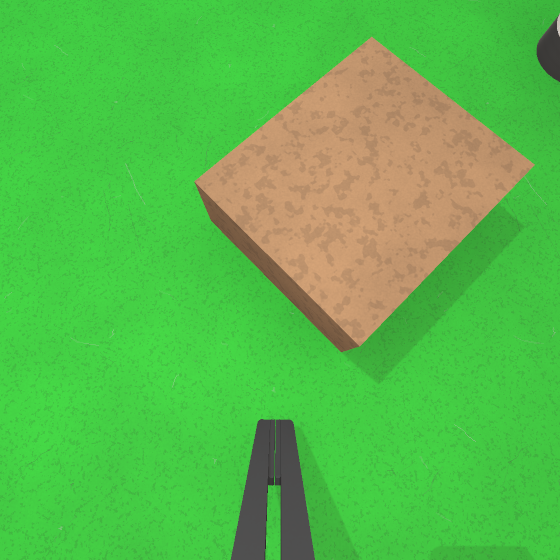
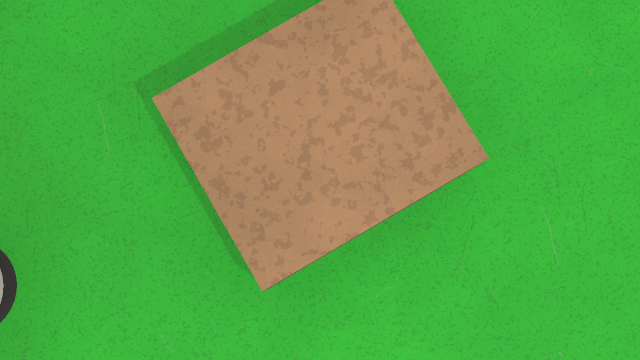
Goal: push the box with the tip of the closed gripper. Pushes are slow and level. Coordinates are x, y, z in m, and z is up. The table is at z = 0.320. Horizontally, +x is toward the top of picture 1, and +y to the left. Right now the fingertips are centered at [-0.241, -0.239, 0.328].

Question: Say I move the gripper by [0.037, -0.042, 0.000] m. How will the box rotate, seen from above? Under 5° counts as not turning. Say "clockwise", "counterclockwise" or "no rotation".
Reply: counterclockwise

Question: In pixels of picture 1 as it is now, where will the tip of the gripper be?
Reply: [376, 329]

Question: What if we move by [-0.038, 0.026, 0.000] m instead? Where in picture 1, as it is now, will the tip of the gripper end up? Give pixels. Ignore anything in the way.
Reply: [204, 533]

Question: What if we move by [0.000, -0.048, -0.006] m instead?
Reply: [392, 420]

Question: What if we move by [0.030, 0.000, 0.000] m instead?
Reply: [275, 345]
